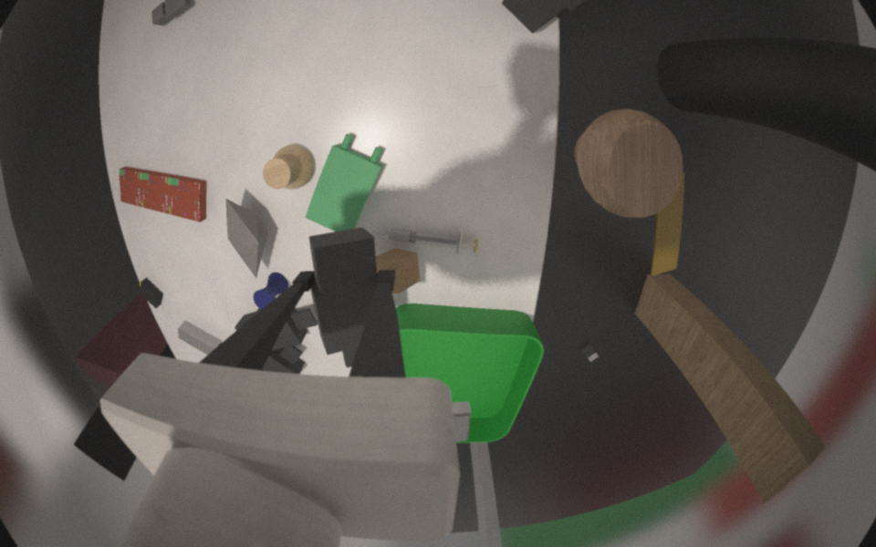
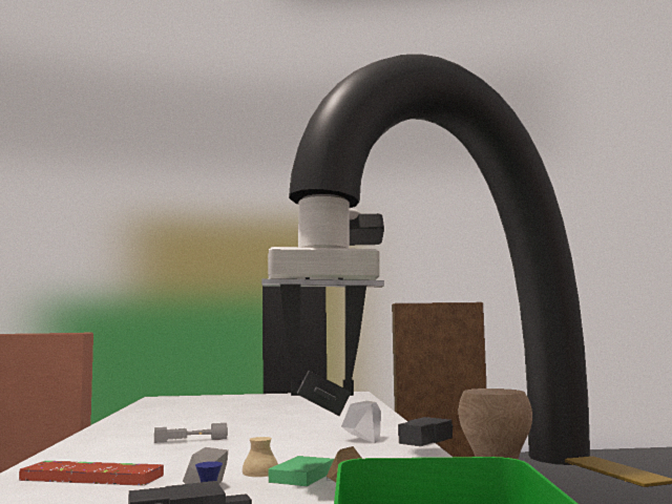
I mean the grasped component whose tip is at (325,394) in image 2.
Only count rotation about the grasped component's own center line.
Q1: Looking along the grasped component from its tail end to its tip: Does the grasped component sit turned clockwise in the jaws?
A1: no

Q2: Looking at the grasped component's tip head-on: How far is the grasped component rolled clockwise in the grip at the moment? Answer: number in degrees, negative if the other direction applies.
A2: 27

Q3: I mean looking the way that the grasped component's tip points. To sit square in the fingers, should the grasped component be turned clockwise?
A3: yes
